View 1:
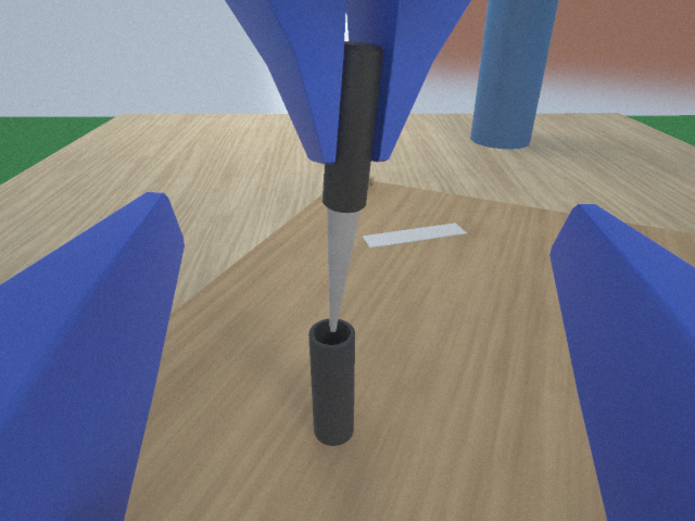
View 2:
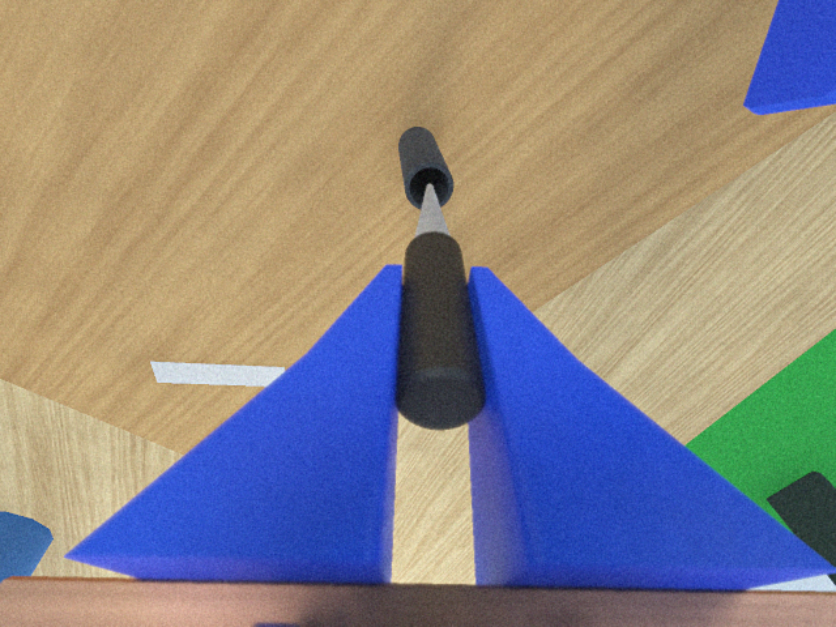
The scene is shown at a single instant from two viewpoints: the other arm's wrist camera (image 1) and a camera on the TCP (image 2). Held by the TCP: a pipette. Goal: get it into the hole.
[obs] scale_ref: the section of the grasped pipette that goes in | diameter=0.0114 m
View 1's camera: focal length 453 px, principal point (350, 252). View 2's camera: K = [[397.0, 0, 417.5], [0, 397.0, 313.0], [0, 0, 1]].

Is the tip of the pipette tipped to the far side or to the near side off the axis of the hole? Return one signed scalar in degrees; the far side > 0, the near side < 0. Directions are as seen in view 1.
-2
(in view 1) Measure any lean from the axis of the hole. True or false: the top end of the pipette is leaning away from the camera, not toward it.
True
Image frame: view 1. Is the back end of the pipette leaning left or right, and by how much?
Right, 5°
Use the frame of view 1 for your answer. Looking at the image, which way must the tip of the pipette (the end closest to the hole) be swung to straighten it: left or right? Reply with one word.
right
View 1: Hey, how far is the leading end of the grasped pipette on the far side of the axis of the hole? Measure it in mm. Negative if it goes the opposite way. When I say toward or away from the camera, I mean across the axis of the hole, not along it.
-0.8
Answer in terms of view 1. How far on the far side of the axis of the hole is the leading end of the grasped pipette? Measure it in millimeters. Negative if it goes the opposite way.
-0.8
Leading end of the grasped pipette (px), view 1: (332, 330)
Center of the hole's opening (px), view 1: (331, 332)
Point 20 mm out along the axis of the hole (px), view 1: (331, 289)
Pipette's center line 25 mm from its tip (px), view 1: (337, 274)
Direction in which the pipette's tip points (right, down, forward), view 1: [-0.09, 0.87, 0.48]
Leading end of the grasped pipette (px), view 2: (429, 187)
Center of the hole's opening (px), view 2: (429, 187)
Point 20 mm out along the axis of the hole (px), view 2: (435, 209)
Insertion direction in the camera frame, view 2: [-0.08, -0.60, 0.80]
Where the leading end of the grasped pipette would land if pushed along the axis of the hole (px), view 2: (429, 185)
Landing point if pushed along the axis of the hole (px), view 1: (333, 333)
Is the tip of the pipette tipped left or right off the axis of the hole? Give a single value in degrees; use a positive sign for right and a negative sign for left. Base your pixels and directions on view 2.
5
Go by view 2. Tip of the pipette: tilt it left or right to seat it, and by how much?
Left by 5°
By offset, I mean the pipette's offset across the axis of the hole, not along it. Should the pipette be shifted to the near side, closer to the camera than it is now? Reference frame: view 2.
No
